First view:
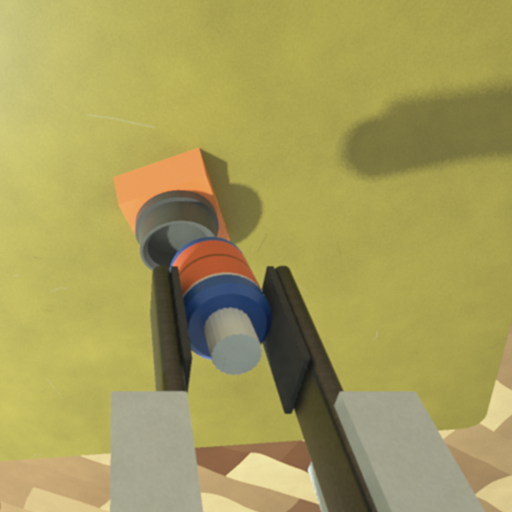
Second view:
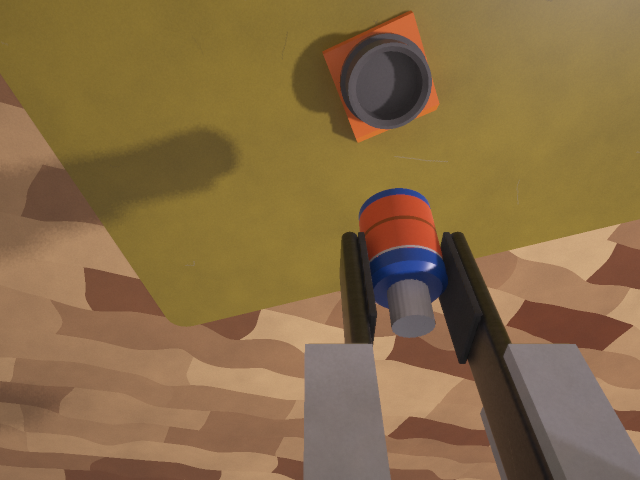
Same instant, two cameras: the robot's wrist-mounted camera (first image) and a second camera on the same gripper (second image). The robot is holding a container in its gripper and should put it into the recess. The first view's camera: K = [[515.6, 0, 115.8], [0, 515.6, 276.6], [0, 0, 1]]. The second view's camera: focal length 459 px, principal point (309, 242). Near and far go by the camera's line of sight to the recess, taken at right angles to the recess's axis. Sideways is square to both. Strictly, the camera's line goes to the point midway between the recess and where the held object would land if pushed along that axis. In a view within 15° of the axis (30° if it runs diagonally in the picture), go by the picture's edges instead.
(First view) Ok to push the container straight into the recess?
No. Tilt the container's tail end 4° left and 19° to the far side, pivoting on its leading end. Shift the container 9.4 mm left and 31.8 mm to the far side. Then slide it straight in.
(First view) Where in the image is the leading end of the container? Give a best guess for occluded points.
(206, 269)
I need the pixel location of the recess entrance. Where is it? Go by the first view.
(178, 250)
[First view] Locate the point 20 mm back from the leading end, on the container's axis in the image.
(217, 300)
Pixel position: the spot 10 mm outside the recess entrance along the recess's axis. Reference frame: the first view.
(180, 267)
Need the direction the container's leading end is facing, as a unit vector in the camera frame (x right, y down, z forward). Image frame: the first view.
[0.00, -0.46, 0.89]
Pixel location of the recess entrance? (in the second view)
(389, 87)
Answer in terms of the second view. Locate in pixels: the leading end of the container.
(393, 210)
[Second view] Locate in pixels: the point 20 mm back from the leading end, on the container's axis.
(401, 254)
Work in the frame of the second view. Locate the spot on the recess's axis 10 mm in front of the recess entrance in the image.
(394, 93)
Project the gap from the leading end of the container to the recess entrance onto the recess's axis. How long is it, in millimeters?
43.3 mm
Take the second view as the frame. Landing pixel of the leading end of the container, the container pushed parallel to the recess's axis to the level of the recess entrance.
(375, 167)
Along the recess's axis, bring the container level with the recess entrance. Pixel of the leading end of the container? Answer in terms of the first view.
(195, 187)
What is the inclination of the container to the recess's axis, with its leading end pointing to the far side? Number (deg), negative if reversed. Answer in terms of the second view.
-16
